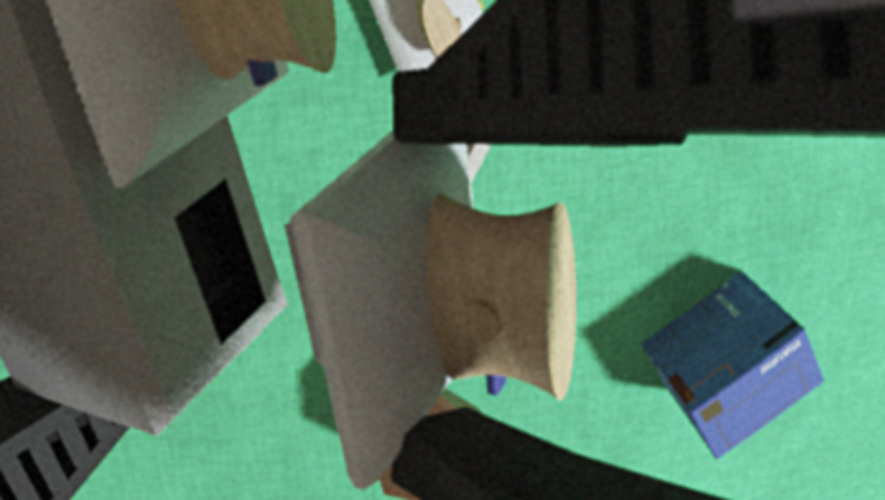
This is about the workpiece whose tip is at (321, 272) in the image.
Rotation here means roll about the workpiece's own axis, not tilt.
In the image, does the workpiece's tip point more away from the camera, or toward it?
Away
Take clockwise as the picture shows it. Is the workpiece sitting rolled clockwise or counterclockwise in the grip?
Counterclockwise
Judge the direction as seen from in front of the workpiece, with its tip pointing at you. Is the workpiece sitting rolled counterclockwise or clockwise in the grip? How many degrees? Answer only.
Clockwise, 22°
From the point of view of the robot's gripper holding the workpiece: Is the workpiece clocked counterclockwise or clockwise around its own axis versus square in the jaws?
Counterclockwise
